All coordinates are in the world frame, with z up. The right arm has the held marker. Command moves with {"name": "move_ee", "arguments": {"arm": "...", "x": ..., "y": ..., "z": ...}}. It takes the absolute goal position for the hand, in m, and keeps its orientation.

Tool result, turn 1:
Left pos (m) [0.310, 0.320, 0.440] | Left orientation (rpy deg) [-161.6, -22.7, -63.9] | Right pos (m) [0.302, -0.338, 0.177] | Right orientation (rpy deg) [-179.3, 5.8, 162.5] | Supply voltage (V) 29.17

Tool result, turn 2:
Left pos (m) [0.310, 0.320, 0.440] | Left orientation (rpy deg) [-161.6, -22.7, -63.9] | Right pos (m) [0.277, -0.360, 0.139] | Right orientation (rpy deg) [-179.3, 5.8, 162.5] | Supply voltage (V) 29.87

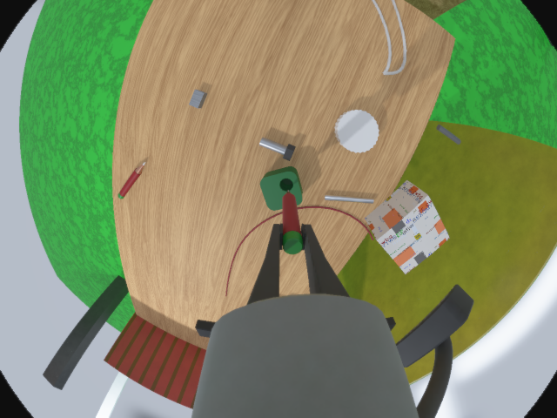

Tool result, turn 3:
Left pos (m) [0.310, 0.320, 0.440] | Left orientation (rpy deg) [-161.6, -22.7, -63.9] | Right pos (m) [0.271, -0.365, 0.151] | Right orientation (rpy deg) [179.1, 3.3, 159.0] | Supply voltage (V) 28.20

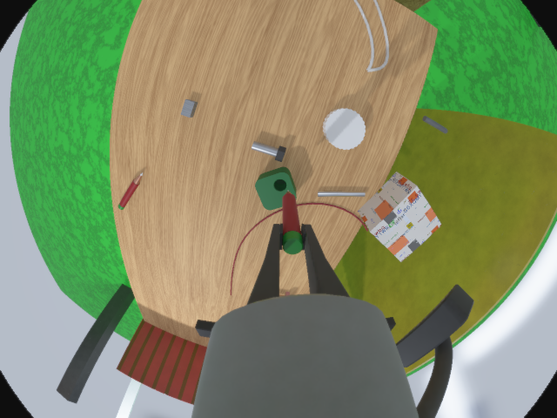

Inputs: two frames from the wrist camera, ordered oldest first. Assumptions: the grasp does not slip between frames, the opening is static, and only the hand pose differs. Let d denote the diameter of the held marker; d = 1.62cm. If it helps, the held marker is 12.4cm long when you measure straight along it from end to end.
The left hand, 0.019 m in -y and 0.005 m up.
{"name": "move_ee", "arguments": {"arm": "left", "x": 0.310, "y": 0.301, "z": 0.445}}
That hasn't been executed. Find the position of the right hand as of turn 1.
[0.302, -0.338, 0.177]
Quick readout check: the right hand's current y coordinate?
-0.365
